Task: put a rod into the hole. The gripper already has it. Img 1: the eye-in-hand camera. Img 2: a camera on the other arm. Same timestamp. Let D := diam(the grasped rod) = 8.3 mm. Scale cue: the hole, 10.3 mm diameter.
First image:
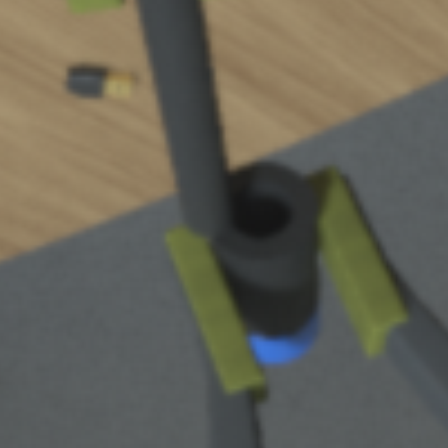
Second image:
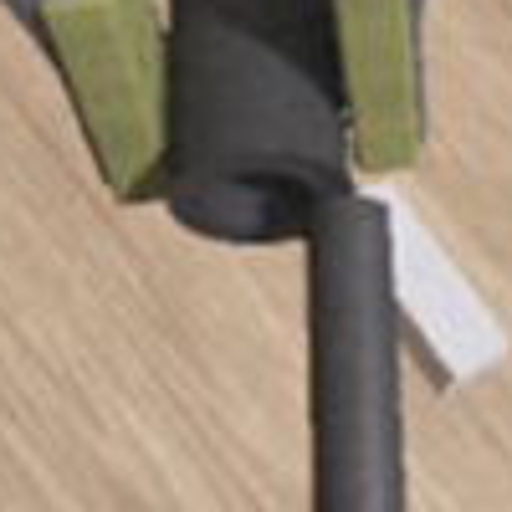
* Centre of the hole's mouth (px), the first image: (261, 209)
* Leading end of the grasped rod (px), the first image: (209, 215)
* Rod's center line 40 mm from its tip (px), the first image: (176, 38)
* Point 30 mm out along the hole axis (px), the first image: (247, 106)
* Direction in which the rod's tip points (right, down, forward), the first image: [0.16, 0.74, 0.66]
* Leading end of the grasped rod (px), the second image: (347, 212)
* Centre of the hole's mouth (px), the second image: (259, 201)
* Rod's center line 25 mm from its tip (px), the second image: (358, 479)
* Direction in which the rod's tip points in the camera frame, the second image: [-0.01, -0.88, 0.47]
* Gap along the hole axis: 0.11 cm
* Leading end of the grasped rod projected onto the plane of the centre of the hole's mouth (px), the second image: (346, 201)
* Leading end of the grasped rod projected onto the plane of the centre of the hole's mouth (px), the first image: (210, 218)

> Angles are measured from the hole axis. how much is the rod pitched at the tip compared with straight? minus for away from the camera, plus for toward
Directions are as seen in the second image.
+7°

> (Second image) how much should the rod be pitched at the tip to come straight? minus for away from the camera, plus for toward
-7°

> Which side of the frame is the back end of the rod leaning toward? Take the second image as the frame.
Left

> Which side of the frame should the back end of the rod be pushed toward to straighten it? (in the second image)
Right

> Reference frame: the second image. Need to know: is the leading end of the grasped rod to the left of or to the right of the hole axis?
Right

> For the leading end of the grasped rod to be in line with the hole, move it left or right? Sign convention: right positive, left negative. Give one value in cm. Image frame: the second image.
-0.80
